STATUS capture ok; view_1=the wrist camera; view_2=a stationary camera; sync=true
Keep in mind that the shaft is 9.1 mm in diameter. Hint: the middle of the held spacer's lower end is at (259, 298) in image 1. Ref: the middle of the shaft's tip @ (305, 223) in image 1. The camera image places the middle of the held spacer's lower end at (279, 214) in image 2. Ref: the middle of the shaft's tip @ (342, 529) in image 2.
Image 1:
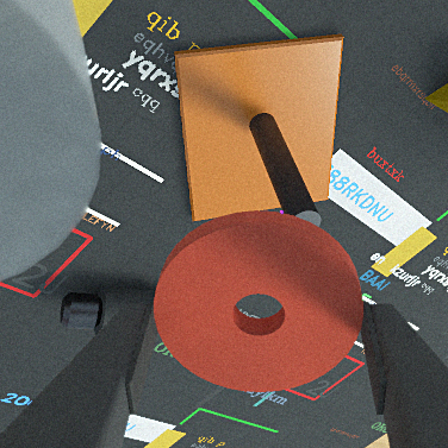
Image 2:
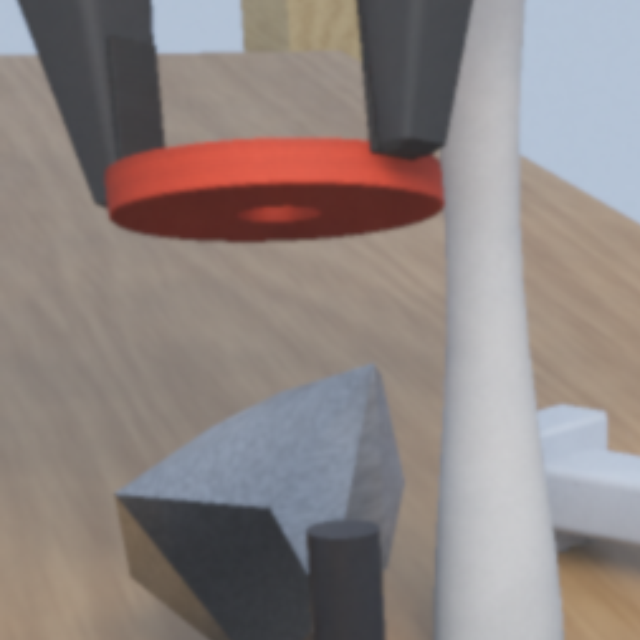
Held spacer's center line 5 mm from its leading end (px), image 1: (258, 312)
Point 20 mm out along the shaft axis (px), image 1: (328, 275)
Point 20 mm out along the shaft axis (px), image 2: (334, 374)
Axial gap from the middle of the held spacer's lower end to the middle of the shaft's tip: 36 mm
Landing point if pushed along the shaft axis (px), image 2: (296, 480)
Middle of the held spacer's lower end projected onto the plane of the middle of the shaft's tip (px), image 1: (226, 191)

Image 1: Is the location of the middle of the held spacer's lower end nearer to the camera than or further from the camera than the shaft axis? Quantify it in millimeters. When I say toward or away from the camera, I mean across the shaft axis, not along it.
Nearer, 21 mm

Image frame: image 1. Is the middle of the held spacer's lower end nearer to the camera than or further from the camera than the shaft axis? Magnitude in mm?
Nearer, 21 mm

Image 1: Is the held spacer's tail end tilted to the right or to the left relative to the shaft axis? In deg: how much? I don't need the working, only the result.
Left, 10.0 deg

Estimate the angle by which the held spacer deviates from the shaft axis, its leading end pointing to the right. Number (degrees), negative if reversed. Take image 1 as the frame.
10.0

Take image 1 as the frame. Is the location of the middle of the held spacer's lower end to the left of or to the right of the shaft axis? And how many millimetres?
Left, 17 mm

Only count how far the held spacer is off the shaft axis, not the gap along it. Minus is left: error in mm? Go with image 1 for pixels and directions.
-17 mm

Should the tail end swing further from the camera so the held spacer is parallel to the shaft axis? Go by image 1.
Yes

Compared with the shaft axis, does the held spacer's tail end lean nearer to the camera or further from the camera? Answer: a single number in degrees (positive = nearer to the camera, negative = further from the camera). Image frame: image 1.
17.0

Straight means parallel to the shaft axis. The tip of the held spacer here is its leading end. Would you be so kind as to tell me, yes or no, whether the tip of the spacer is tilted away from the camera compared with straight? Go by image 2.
No

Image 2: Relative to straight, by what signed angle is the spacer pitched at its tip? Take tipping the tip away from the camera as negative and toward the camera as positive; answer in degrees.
+19.6°
